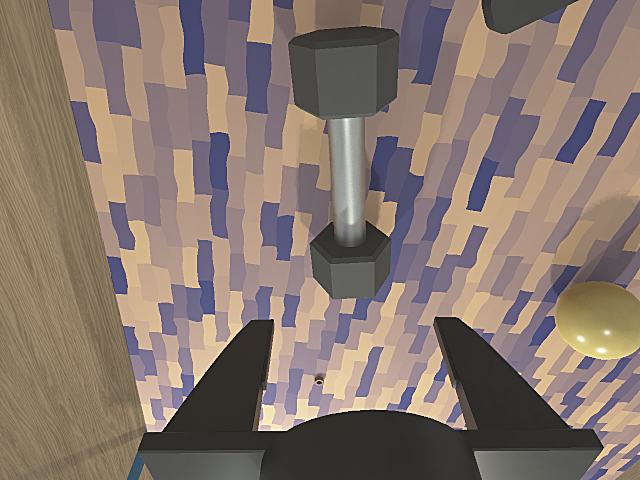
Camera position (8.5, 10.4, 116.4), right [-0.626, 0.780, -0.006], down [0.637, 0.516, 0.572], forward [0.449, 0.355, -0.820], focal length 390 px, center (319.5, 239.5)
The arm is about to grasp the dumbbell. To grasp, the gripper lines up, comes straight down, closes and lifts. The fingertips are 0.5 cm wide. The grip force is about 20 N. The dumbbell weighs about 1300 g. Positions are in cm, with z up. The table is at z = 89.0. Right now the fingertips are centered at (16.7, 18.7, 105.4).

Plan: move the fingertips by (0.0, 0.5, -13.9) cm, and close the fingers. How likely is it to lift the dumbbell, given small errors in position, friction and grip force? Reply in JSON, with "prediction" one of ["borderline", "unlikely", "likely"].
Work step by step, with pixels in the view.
Open fingertips: (300, 177) and (392, 175)
Their height above the table: 2.5 cm
Way in: clear.
The fingers overlap it by 1.5 cm from their tips.
Width at the pads: 2.3 cm
Once gripped, the pads press on it head-on.
Weight: about 1300 g
Center of mass: (348, 178), 0.0 cm horizontally from the middle of where it's gripped
The pads can hold that.
Answer: {"prediction": "likely"}

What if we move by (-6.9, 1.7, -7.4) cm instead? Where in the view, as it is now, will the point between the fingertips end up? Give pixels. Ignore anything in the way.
(461, 149)

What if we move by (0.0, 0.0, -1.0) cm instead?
(352, 303)
